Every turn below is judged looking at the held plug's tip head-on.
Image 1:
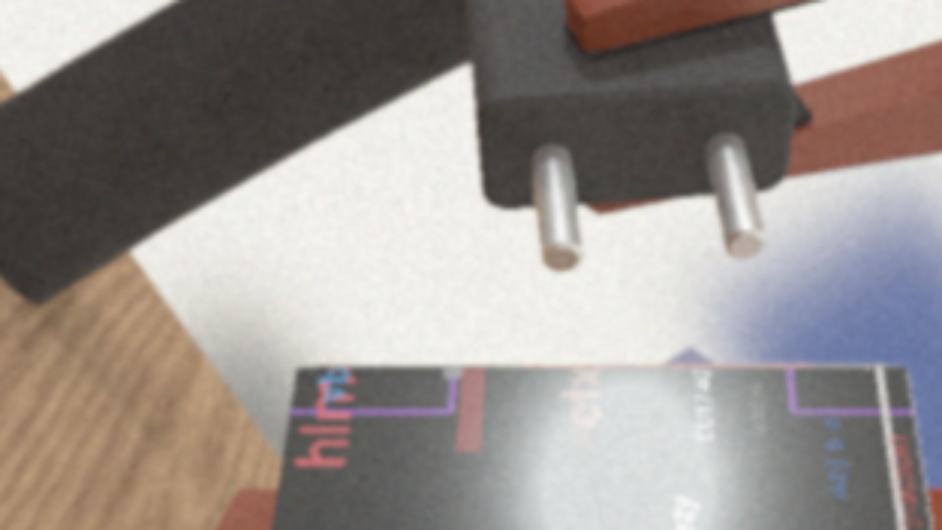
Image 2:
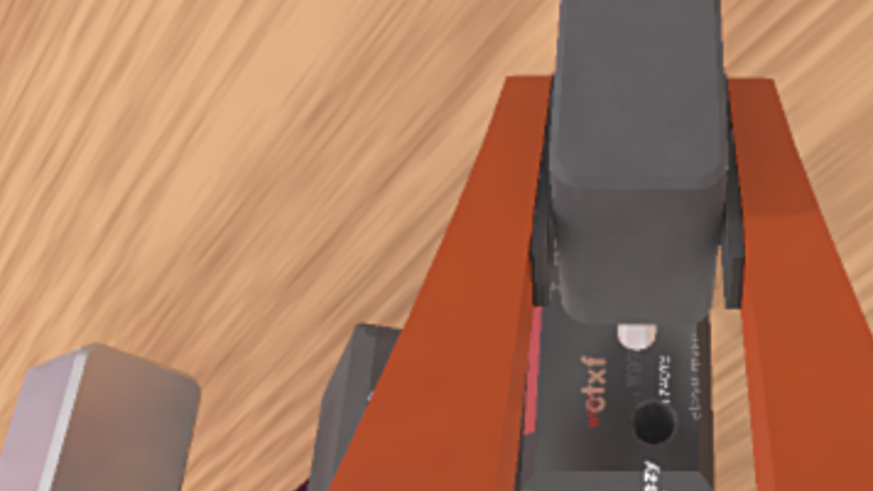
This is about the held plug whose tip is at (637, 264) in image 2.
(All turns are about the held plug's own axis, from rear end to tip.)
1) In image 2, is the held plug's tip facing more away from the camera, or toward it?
Away
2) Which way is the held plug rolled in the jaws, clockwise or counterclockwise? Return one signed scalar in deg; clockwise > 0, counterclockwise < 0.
0
